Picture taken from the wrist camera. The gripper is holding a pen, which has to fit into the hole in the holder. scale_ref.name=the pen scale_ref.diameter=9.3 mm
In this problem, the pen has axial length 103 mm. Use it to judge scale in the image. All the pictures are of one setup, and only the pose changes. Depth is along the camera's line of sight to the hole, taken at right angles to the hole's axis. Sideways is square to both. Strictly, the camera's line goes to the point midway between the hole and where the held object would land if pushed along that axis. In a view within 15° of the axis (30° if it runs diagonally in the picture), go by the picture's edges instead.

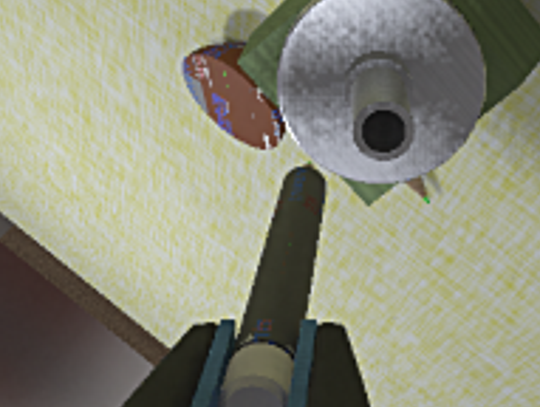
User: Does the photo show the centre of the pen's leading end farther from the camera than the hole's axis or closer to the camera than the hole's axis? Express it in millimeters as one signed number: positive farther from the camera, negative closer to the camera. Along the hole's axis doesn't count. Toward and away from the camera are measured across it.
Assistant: 3

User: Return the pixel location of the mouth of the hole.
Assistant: (383, 131)

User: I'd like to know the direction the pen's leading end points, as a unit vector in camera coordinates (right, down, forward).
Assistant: [0.01, -0.29, 0.96]

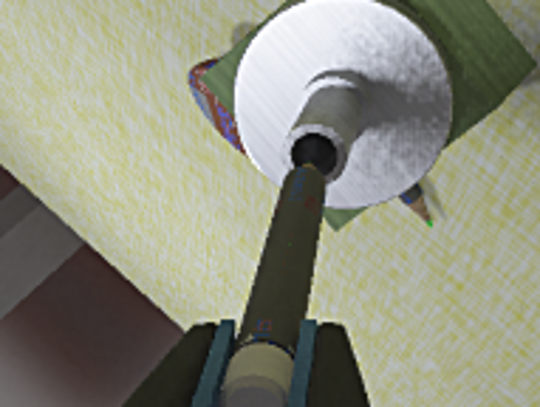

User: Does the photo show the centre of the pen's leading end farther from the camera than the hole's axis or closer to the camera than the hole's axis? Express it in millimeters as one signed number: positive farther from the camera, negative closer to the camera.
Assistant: 2

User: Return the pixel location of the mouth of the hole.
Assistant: (314, 155)

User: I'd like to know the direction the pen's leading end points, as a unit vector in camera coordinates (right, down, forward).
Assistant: [0.01, -0.29, 0.96]

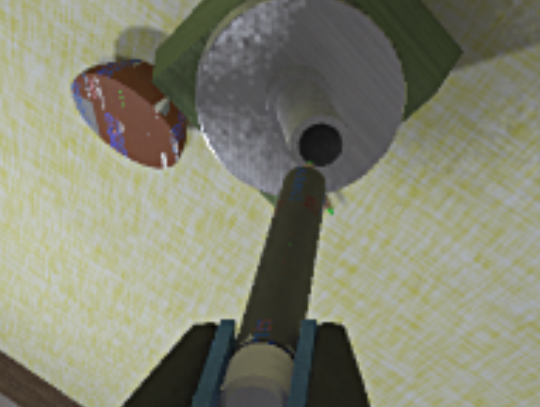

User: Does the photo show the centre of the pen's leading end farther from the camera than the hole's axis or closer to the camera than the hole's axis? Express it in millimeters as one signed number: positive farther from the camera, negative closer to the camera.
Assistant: -2

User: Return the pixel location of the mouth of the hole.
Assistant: (320, 145)

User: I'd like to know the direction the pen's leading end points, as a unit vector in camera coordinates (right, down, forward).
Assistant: [0.01, -0.29, 0.96]

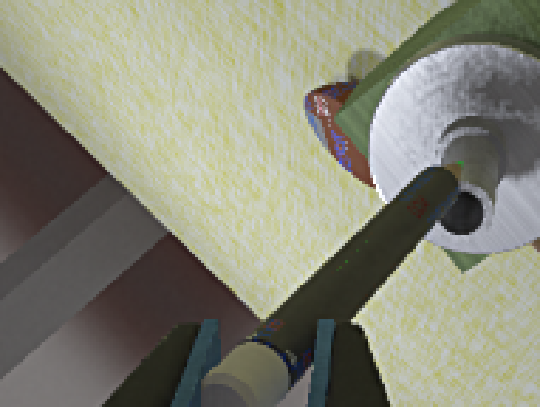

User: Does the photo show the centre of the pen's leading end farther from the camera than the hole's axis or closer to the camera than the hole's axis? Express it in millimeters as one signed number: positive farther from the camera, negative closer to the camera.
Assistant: -12

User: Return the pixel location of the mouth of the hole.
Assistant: (460, 212)

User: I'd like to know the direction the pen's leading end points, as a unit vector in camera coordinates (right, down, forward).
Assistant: [0.37, -0.29, 0.88]

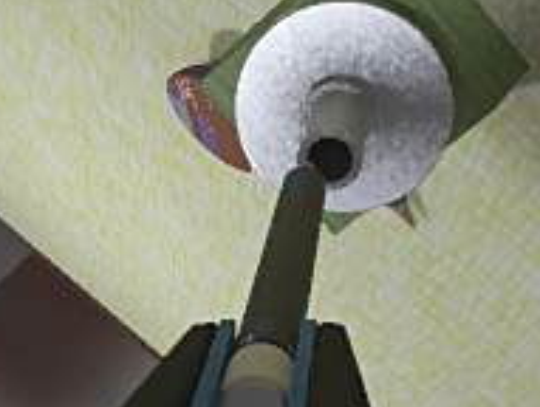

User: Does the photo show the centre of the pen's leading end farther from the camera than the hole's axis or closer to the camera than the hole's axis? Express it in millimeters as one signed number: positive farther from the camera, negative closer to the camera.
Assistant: 1

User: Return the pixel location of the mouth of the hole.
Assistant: (329, 159)

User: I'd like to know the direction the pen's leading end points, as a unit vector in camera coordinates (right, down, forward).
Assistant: [0.01, -0.29, 0.96]

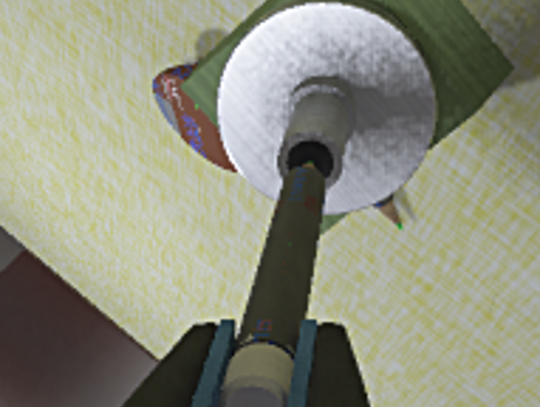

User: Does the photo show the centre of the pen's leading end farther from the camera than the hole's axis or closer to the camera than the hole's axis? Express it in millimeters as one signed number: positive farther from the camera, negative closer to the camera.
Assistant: 0

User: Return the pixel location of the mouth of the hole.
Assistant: (310, 162)

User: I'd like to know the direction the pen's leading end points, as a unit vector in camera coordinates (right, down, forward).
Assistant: [0.01, -0.29, 0.96]

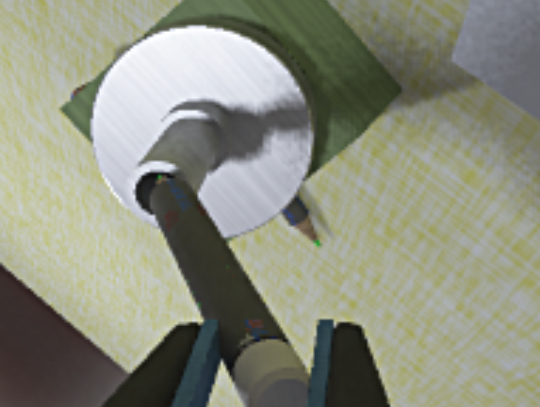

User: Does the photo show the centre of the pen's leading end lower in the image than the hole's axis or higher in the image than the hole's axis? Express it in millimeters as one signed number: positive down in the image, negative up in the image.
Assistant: -4

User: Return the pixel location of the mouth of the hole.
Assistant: (159, 193)

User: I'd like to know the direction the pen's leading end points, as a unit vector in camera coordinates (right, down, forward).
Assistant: [-0.35, -0.25, 0.90]
